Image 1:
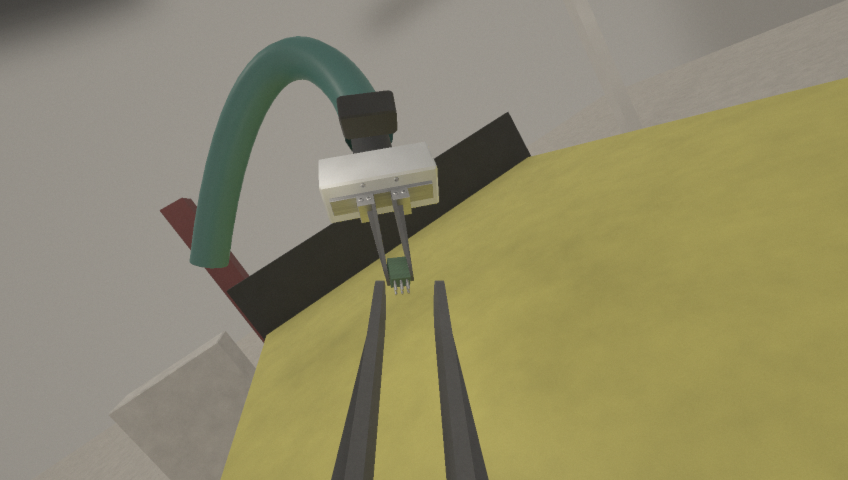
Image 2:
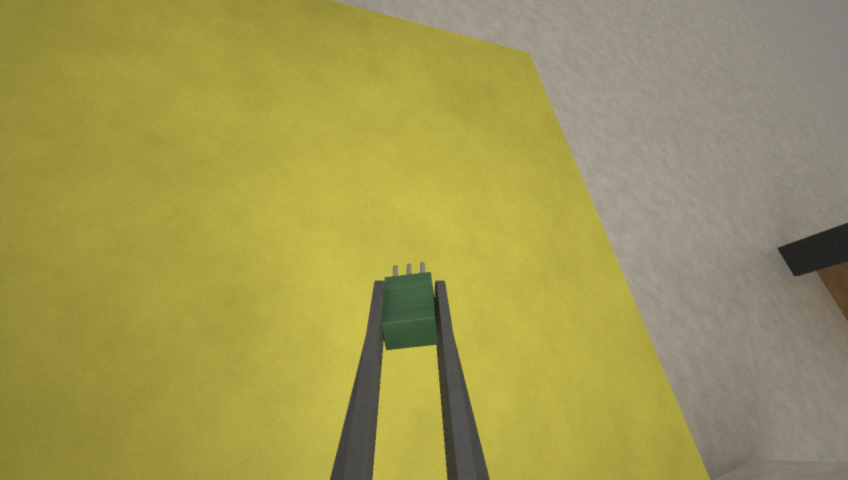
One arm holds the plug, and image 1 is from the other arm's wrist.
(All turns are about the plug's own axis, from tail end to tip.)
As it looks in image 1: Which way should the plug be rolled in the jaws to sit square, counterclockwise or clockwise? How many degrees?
7.7° counterclockwise

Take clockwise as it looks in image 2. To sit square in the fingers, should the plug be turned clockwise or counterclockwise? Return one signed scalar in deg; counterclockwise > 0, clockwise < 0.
-7.7

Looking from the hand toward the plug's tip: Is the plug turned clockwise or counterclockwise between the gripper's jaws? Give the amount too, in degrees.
7.7° counterclockwise

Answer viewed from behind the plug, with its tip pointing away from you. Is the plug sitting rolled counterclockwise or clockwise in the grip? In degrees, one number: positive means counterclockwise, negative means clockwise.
7.7
